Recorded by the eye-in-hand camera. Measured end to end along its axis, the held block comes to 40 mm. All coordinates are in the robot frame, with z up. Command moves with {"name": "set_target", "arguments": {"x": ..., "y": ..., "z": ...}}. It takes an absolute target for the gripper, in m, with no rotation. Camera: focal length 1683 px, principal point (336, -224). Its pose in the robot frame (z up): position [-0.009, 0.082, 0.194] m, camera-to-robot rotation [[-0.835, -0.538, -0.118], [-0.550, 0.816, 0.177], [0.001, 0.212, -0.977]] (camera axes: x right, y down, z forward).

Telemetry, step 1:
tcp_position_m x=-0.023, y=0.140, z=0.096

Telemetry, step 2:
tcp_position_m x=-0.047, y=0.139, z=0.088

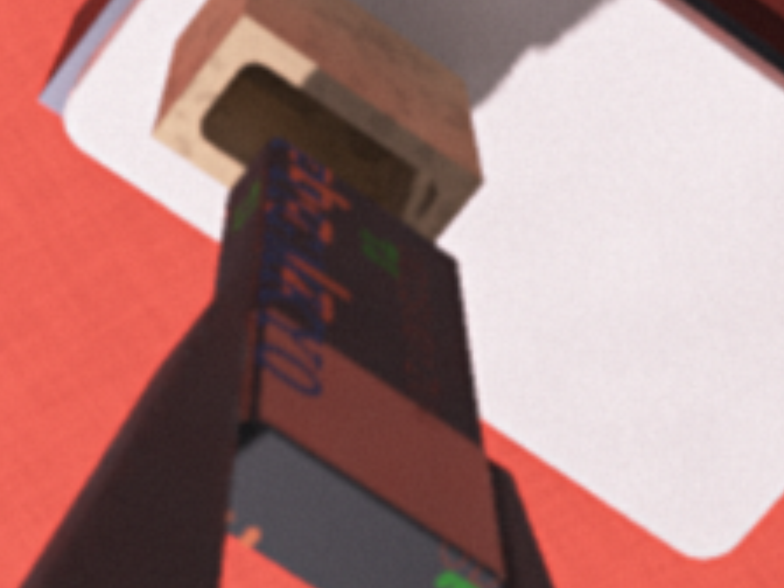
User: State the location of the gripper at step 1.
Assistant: x=-0.023, y=0.140, z=0.096

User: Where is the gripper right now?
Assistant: x=-0.047, y=0.139, z=0.088
